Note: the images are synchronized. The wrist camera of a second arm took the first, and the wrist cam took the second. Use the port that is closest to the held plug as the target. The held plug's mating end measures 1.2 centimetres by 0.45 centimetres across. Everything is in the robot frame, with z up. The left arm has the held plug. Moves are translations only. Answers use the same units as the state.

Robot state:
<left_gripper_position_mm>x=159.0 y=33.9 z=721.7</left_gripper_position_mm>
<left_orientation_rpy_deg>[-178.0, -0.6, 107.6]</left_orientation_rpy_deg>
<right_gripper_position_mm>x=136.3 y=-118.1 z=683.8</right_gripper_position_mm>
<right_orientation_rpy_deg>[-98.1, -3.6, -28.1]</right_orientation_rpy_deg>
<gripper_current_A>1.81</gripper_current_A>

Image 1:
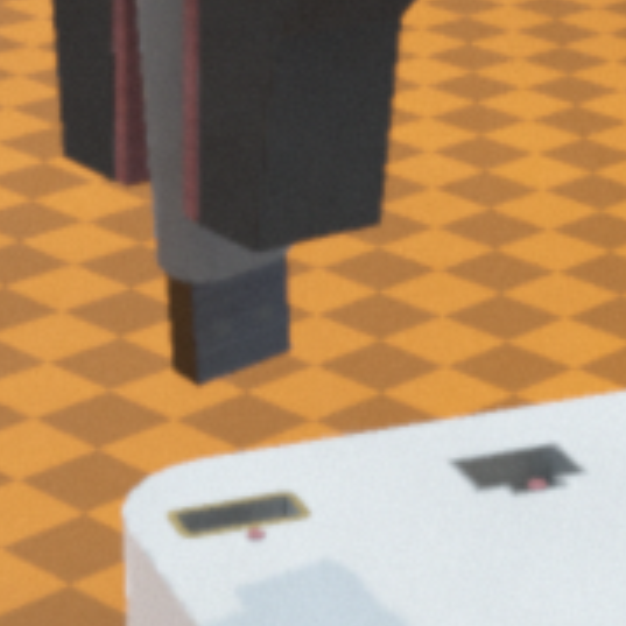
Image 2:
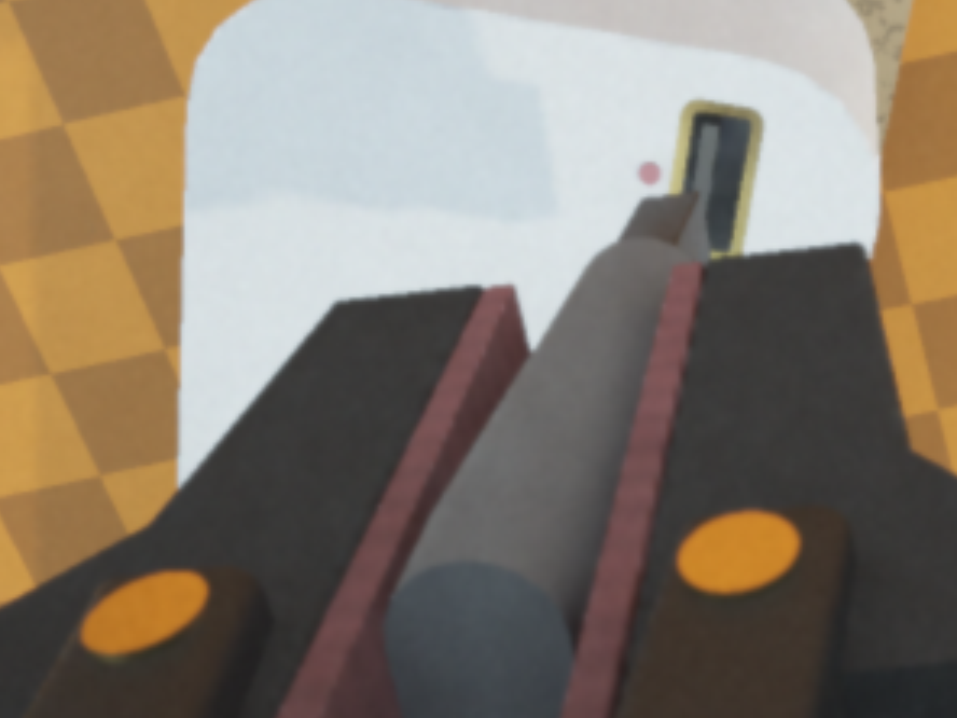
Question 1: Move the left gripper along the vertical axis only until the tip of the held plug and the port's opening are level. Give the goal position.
x=159.0 y=33.9 z=703.7
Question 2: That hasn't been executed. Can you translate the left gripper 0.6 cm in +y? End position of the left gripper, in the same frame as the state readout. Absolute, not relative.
x=159.0 y=39.9 z=721.7
